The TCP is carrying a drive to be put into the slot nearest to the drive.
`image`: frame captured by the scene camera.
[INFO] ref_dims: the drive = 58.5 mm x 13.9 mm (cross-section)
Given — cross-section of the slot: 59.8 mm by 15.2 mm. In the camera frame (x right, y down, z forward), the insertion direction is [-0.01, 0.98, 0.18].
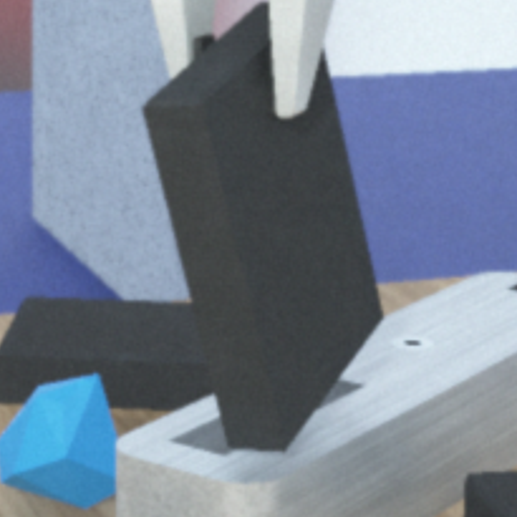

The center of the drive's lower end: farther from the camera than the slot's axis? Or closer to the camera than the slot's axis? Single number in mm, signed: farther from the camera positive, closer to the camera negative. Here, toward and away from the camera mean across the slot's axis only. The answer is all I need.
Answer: -6.4

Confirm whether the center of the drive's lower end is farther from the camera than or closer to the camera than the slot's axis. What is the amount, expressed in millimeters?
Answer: Closer, 6.4 mm

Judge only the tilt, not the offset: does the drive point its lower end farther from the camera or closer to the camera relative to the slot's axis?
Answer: Farther

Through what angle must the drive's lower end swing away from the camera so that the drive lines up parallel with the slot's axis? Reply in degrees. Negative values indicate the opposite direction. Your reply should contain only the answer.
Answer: -9

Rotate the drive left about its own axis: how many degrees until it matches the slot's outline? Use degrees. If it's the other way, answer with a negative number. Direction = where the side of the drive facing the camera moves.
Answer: +8

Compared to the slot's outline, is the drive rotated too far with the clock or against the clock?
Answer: against

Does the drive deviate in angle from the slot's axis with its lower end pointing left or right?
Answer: Right

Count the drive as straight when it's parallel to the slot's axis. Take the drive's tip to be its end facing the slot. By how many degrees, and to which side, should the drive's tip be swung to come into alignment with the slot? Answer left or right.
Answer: 13 degrees, left

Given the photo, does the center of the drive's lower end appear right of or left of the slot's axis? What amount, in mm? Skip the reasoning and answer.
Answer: Right, 8.8 mm
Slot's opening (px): (270,412)
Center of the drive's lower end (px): (310,384)
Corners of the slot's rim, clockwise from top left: (167,440), (311,372), (366,385), (224,456)
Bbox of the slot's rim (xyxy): [167, 372, 366, 456]
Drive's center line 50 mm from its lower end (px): (262,181)
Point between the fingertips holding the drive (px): (240,109)
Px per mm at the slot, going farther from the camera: 1.5
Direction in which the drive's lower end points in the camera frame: [0.24, 0.92, 0.31]
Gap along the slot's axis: 9.0 mm
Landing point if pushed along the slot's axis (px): (309,422)
